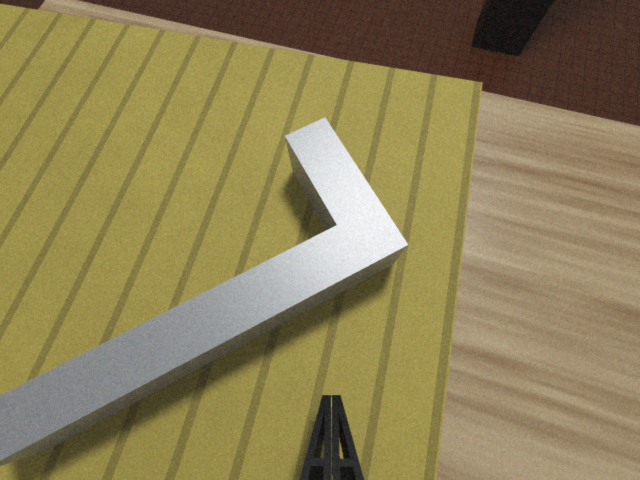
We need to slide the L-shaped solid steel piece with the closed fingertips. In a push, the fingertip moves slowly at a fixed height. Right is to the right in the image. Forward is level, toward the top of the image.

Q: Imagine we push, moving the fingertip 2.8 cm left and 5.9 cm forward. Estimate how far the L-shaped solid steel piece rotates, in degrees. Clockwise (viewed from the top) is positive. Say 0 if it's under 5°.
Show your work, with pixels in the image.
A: The push goes from [331, 405] to [264, 249].
In the image, it goes mostly up.
The center of mass is at [241, 292].
The push's line passes right of the center of mass.
Pushing up, right of the center of mass, turns it counterclockwise.
Answer: -18

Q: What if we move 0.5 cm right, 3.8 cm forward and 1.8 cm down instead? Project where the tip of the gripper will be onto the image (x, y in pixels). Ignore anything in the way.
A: [341, 305]

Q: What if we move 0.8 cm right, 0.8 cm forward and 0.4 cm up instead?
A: [354, 381]
